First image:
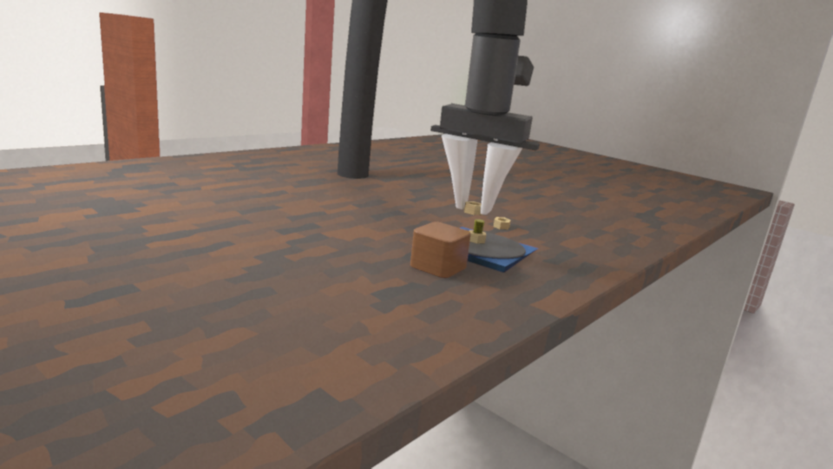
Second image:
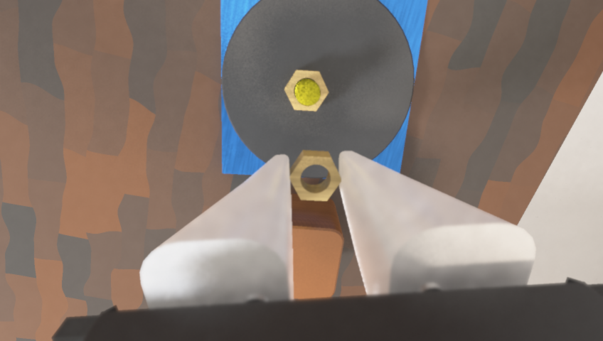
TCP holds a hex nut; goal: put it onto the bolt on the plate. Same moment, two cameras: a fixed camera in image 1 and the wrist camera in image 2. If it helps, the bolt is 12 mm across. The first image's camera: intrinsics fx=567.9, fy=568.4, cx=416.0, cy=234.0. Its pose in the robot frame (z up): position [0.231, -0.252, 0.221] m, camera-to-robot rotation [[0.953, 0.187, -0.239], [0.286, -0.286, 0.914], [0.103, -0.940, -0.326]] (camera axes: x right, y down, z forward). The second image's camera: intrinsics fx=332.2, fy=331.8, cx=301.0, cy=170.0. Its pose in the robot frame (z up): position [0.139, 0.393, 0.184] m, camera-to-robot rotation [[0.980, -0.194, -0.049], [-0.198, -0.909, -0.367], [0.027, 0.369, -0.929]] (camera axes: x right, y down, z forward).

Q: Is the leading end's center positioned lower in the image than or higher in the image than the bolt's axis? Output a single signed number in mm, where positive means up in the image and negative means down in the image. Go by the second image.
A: -32.7
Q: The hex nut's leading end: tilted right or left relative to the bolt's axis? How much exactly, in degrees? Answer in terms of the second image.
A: 0.0 deg
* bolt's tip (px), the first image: (479, 220)
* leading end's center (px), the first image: (472, 212)
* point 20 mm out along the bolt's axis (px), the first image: (482, 203)
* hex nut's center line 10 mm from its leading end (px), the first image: (474, 203)
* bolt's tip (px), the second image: (308, 93)
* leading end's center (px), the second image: (313, 171)
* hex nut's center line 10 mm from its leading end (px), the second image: (315, 178)
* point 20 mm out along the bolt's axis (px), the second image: (310, 97)
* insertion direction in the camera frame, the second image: [-0.03, -0.30, 0.95]
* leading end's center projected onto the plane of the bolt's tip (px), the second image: (311, 162)
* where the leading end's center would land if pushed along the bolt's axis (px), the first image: (470, 225)
